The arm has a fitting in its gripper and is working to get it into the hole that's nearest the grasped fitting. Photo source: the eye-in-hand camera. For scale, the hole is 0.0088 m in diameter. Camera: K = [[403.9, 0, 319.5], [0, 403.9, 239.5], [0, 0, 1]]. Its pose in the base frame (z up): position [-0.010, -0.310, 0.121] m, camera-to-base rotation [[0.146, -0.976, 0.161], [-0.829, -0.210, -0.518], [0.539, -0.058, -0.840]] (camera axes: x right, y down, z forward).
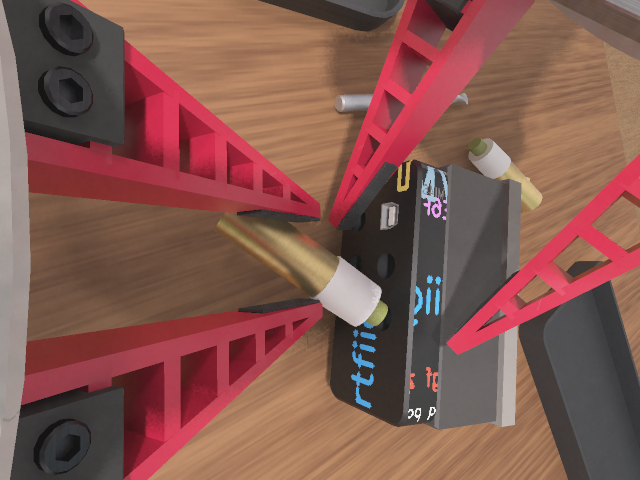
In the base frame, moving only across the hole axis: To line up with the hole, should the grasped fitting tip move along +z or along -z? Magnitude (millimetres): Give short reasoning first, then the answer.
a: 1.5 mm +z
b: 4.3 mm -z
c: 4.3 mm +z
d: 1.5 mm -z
Move toward the bottom of the picture ≈ 0.5 mm, along [-1.00, -0.07, 0.06]
Move to the far side ≈ 4.3 mm, along [-0.06, 0.00, -1.00]
z: 0.5 × 0.06 + 4.3 × -1.0 = -4.3 mm
Answer: b

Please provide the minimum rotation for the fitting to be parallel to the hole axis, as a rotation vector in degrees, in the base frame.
[15, 1, 29]

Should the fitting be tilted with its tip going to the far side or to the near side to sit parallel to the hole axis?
Far side

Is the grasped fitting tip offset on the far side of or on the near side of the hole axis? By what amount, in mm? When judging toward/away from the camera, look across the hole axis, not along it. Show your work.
Tip at [380, 315], hole at [382, 317]
Gap along the axis ≈ 4.7 mm
Pushed straight in, it lands at [391, 316]
Its miss has a component of 8.9 px to the near side
Scale that way ≈ 2.09 px/mm
Offset = 8.9 / 2.09 = 4.3 mm
Answer: Near side, 4.3 mm

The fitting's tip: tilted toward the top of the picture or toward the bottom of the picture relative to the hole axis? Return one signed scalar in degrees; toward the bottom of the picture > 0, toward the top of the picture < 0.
29

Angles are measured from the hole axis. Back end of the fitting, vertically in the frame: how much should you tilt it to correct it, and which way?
29°, down
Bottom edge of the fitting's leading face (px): [374, 326]
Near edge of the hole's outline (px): [391, 317]
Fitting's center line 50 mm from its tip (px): [248, 223]
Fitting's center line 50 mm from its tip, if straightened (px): [228, 306]
